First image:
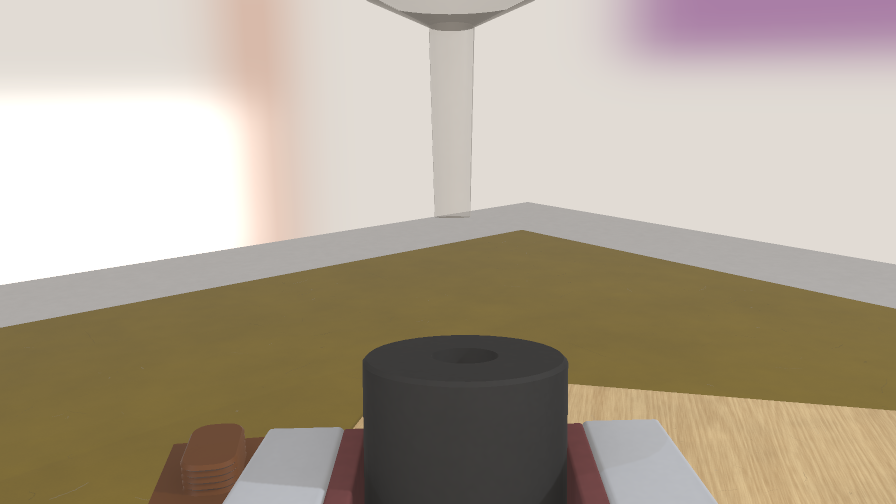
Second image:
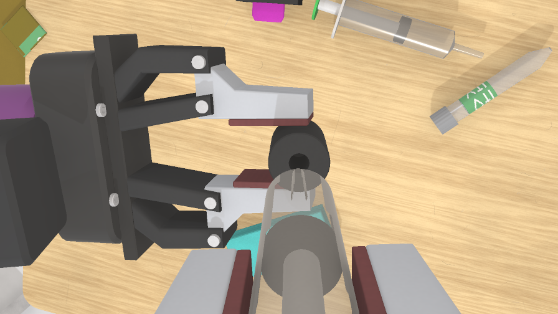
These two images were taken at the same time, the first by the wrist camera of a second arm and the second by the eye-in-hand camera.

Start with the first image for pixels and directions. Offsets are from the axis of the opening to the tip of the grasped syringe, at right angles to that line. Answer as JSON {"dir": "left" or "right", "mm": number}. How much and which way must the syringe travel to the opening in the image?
{"dir": "right", "mm": 1.2}
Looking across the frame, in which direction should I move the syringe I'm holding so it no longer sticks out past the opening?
To the right.
